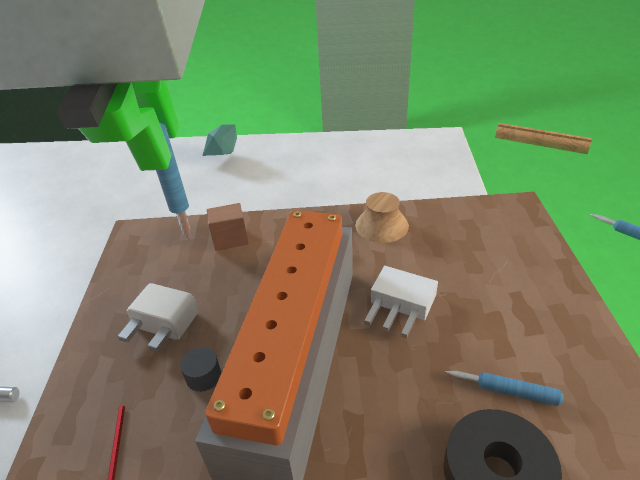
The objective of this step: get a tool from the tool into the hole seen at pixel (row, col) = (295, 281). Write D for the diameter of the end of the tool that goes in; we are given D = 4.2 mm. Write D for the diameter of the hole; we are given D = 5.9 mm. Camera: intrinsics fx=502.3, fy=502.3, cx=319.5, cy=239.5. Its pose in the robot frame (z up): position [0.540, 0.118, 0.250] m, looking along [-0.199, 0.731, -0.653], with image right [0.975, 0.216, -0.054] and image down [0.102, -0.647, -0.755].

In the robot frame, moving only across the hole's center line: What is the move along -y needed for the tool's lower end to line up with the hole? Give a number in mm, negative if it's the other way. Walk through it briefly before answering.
Move right ≈ 38.2 mm, along [0.88, 0.47, 0.00]
Move to the far side ≈ -9.1 mm, along [-0.47, 0.88, 0.00]
y: 38.2 × 0.47 + -9.1 × 0.88 = 9.9 mm
So: -9.9

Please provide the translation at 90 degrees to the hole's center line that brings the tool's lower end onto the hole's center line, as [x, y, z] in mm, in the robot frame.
[37.9, 10.0, 0.0]

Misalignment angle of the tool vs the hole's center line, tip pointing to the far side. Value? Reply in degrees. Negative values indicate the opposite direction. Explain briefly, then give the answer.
Tip at [189, 240]
30 mm back along its center line: [173, 189]
If it were straight, that would be at [173, 187]
The difference has a component of 1.7 px to the near side
At about 1.27 px/mm, that's 1.7 / 1.27 = 1.3 mm
Its top leans asin(1.3 / 30) = 2° that way, so its tip points to the far side
So: +2

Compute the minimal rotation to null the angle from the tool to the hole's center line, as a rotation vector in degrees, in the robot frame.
[-2, -1, 0]

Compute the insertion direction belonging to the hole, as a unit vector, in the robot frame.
[0.00, 0.00, -1.00]

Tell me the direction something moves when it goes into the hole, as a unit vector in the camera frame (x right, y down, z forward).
[0.05, 0.76, 0.65]

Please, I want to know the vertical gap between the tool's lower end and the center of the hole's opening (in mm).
42.0 mm

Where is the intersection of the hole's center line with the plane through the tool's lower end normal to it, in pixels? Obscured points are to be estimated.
[272, 234]
